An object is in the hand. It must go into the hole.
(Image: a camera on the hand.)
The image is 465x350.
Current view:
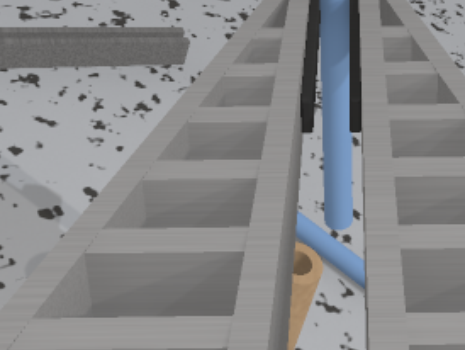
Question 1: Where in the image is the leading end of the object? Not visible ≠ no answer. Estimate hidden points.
[338, 220]
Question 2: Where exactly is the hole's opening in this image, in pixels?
[297, 262]
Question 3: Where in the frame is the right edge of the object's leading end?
[352, 222]
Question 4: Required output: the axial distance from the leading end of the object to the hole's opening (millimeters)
1.8
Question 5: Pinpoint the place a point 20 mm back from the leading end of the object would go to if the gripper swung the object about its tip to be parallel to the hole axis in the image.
[374, 122]
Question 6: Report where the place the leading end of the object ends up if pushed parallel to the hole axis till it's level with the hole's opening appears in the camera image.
[335, 228]
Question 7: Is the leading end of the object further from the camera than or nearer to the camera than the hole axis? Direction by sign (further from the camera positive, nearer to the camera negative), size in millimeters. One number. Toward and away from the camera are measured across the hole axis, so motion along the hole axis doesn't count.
+10.6
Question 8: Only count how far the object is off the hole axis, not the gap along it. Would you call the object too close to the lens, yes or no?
No
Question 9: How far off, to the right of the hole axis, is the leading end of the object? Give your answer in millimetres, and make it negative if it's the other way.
+4.0
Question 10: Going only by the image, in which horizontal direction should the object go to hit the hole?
Leftward
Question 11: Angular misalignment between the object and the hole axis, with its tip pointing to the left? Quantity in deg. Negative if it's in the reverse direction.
-17
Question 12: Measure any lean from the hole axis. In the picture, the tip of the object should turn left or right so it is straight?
left
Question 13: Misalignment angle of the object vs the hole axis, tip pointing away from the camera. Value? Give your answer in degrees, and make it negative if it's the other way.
+4
